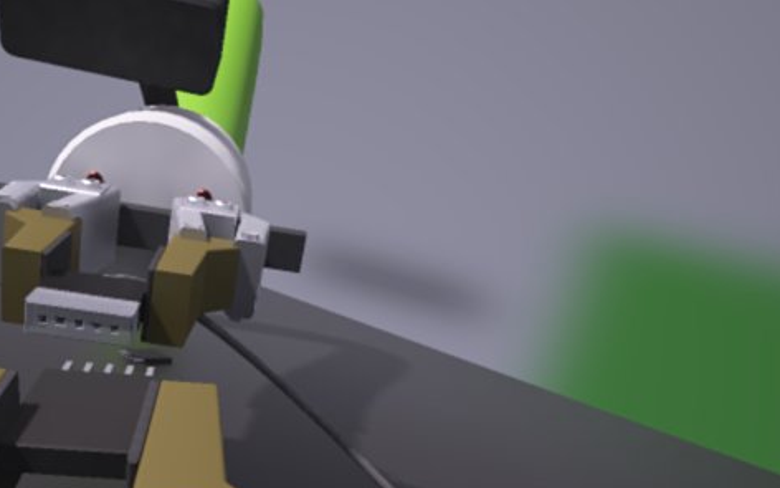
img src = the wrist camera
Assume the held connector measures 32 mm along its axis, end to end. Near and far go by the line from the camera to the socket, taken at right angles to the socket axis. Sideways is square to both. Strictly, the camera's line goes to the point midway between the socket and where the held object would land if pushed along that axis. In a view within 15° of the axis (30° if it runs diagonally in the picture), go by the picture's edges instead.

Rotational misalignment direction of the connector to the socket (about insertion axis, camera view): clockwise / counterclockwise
counterclockwise
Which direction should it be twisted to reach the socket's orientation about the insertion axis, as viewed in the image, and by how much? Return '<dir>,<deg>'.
clockwise,4
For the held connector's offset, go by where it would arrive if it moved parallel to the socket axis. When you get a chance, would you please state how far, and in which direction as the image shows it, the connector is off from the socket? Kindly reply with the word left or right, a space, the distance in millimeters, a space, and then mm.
right 8.7 mm
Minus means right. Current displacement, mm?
-8.7 mm
